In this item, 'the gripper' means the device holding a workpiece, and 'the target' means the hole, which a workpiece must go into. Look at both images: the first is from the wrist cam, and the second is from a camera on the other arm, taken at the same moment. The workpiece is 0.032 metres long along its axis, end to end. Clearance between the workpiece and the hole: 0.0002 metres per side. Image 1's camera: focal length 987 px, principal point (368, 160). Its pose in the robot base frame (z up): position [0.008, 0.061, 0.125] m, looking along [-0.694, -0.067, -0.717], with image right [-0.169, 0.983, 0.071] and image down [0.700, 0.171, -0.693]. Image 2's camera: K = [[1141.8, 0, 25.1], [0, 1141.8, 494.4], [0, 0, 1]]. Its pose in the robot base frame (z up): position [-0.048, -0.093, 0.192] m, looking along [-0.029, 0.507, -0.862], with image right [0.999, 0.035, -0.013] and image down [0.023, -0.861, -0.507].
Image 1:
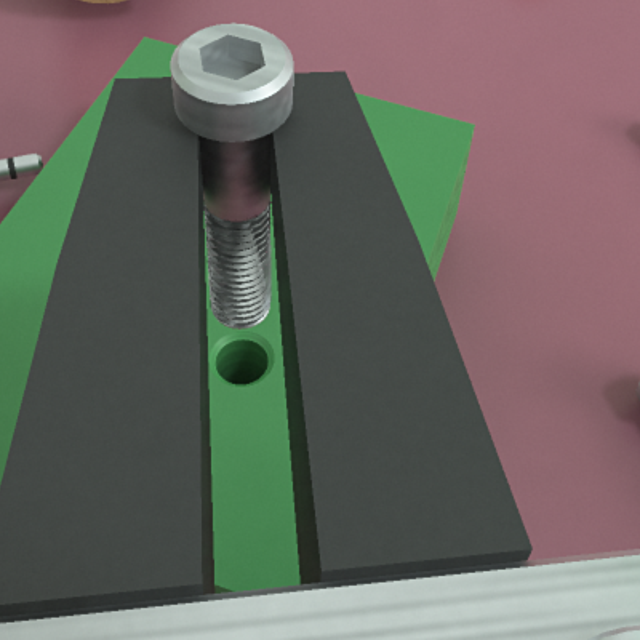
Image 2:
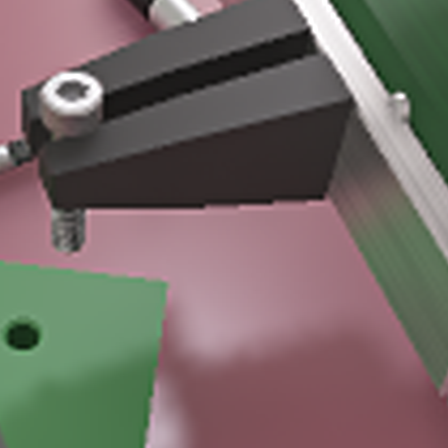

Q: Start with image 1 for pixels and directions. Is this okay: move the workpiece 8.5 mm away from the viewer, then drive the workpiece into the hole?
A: Yes. It's already straight, so go ahead.
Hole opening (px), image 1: (241, 358)
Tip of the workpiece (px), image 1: (241, 305)
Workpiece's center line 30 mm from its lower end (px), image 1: (232, 77)
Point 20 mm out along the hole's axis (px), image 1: (238, 255)
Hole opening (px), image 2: (22, 334)
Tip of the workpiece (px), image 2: (68, 241)
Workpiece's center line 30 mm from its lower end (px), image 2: (72, 101)
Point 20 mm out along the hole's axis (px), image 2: (21, 262)
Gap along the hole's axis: 22.8 mm
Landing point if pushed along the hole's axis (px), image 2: (65, 324)
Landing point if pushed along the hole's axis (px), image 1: (245, 421)
